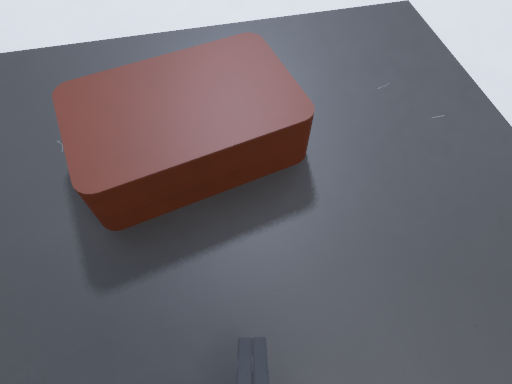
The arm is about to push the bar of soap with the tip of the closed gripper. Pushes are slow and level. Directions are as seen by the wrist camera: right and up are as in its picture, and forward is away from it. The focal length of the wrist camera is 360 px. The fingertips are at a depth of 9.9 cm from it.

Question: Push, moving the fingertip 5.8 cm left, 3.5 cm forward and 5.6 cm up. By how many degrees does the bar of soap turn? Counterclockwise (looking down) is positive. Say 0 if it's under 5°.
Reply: -22

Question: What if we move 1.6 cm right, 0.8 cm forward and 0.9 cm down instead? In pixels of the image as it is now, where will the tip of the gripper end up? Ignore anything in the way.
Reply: [306, 380]

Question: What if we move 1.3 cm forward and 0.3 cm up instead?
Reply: [252, 331]

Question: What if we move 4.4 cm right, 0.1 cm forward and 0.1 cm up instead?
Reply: [412, 359]
